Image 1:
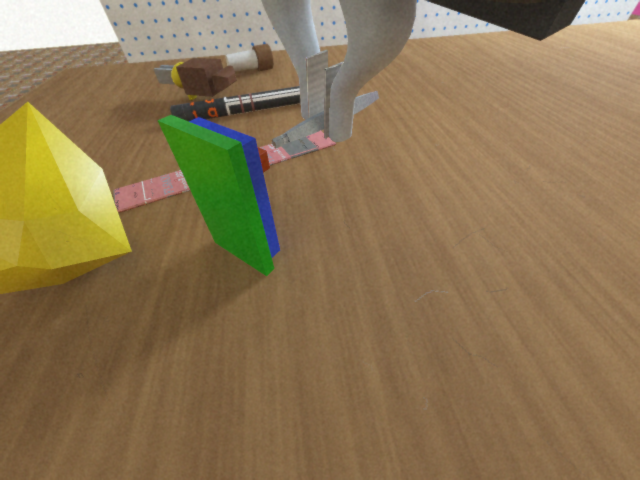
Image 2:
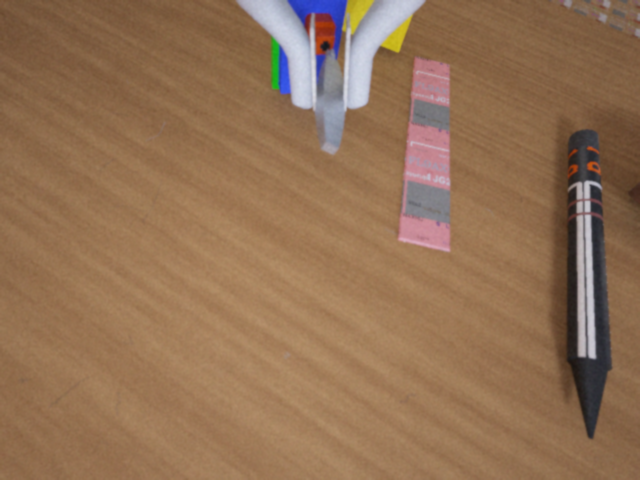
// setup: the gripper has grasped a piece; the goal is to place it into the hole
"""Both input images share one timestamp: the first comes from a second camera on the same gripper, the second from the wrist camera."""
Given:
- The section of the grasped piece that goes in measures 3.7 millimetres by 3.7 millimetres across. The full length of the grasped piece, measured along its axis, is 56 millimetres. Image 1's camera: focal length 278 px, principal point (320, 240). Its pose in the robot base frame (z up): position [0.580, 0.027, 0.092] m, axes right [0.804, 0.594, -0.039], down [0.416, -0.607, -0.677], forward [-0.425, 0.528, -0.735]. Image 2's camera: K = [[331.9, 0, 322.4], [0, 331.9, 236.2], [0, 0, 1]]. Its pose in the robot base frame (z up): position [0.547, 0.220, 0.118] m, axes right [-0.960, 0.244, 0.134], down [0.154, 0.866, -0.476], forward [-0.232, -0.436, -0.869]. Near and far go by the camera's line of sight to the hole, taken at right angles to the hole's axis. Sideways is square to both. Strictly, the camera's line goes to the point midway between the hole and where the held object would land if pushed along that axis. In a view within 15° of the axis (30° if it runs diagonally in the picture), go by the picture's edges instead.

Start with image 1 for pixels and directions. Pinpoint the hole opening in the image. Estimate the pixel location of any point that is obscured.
(261, 156)
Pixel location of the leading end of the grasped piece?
(273, 144)
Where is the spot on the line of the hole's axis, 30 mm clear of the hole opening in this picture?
(309, 126)
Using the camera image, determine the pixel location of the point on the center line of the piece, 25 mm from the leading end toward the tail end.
(322, 120)
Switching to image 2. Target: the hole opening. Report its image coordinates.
(325, 46)
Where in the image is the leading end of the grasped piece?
(330, 53)
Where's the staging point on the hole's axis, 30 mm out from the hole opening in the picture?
(344, 95)
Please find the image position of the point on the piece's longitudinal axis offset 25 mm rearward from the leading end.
(330, 89)
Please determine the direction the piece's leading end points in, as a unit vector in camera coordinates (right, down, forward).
[0.02, -0.84, 0.55]
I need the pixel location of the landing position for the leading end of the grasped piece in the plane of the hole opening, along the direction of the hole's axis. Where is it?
(325, 41)
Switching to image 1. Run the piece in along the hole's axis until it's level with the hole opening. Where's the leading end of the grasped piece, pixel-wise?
(260, 152)
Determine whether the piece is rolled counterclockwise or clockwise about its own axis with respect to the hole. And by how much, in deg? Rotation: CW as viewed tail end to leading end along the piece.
Can't tell exactly from this view: probably between 30° clockwise and 1° counterclockwise. A closer look or another angle would help.
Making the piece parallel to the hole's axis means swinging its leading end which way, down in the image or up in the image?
Down
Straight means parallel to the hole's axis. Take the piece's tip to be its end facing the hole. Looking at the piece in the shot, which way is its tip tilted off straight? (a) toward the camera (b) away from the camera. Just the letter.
b
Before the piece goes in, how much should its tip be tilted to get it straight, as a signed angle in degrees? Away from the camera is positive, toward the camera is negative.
-16°
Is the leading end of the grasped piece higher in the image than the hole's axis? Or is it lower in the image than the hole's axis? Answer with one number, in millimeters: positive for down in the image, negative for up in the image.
-1.5
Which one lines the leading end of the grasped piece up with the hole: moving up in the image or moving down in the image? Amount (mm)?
1.5 mm down
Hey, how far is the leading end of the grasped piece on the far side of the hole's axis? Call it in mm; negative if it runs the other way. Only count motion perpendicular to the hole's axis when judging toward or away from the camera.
-1.0
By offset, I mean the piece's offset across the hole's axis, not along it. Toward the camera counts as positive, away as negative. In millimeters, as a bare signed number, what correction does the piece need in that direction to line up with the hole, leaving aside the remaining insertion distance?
-1.0
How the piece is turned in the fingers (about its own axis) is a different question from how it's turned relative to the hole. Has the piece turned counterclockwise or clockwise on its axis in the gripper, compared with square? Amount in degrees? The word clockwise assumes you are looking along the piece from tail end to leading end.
Unclear from this view: probably between 57° clockwise and 27° clockwise. A closer look or another angle would help.
